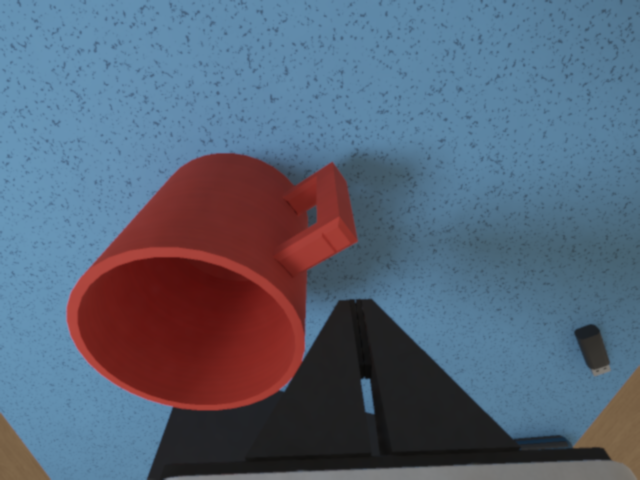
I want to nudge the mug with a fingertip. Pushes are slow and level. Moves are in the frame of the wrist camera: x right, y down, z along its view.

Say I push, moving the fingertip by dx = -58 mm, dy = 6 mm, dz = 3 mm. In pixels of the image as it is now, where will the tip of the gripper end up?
(203, 319)

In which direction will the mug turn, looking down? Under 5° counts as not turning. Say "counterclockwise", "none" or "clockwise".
none

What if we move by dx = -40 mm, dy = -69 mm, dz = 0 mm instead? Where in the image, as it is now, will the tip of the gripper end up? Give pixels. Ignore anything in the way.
(246, 120)

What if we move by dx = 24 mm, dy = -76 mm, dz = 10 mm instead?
(411, 112)

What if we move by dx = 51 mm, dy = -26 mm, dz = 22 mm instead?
(466, 236)

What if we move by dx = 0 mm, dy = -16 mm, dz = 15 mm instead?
(351, 258)

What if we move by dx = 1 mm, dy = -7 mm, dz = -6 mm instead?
(358, 288)

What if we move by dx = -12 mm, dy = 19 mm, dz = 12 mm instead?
(322, 347)

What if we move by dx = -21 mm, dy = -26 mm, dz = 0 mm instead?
(299, 236)

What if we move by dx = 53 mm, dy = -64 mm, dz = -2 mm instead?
(500, 131)
